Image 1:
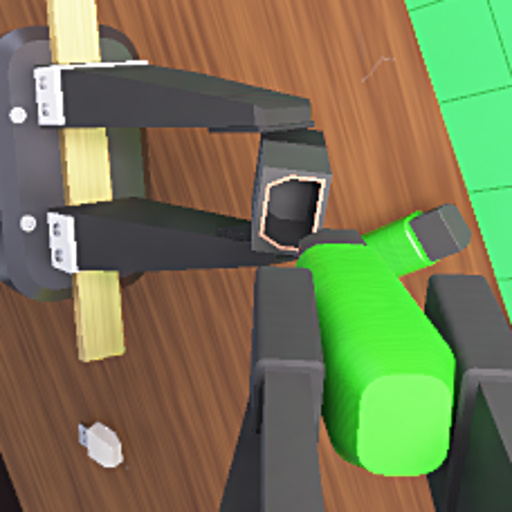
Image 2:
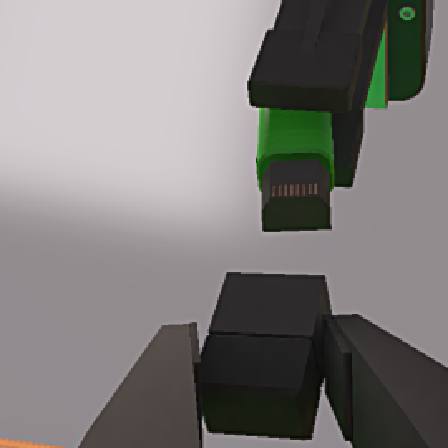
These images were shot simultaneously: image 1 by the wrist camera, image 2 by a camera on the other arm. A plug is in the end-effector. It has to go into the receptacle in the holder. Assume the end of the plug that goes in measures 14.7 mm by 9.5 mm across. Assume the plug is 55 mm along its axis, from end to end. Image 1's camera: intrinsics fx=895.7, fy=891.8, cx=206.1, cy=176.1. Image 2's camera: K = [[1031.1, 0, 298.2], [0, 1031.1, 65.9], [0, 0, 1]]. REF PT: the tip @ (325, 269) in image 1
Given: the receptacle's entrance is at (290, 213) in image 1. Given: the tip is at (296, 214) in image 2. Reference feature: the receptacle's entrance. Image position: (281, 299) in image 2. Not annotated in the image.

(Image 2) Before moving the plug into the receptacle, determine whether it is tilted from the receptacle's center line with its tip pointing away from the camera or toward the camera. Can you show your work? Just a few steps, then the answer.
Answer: Tip at (296, 214)
30 mm back along its center line: (295, 132)
If it were straight, that would be at (319, 125)
The difference has a component of 11.2 px away from the camera
At about 3.24 px/mm, that's 11.2 / 3.24 = 3.5 mm
Its rear end leans asin(3.5 / 30) = 7° that way, so its tip points toward the camera
So: Toward
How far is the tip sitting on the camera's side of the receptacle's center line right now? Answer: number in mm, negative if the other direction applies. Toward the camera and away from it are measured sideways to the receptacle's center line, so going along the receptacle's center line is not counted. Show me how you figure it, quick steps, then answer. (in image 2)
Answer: Image 2: tip at (296, 214), receptacle at (281, 299)
Image 1: tip at (325, 269), receptacle at (290, 213)
Let g be the gap along the axis, d the offset away from image 2's camera, and s the offset to the right in image 2
s ≈ -1.3 mm
In image 2 it looks 17.5 mm out along the axis: 0.77 g - 0.64 d = 17.5
In image 1 it looks 4.9 mm across the axis (right is positive): 0.99 d + 0.1 s = 4.9
Solving: g = 27.0 mm, d = 5.1 mm
So: -5.1
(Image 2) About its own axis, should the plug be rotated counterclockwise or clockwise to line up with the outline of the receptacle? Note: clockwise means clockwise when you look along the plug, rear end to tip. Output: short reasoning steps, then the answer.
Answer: Across its tip, its midline runs from (261, 216) to (330, 213)
Matched to the receptacle, that would run from (261, 218) to (330, 210)
So it's rolled about 5° counterclockwise
So: Clockwise
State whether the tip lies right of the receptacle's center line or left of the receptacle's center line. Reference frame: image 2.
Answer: Left
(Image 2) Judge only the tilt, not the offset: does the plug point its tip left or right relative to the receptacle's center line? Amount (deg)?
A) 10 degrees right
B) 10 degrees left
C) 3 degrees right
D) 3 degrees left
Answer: A
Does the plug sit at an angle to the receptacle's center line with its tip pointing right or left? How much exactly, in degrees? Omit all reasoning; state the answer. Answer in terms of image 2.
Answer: Right, 10 degrees
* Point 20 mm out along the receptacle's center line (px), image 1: (295, 261)
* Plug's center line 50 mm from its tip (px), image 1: (394, 405)
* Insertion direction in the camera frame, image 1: [0.05, -0.39, 0.92]
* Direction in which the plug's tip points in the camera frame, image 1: [-0.03, -0.21, 0.98]
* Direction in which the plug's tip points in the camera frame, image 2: [0.01, 0.52, -0.85]
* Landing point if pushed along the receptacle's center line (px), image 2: (269, 314)
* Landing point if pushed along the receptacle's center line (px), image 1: (314, 202)
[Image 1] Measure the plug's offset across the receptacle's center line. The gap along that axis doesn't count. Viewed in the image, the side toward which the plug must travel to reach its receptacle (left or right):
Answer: Left
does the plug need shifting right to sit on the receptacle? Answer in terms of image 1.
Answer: no
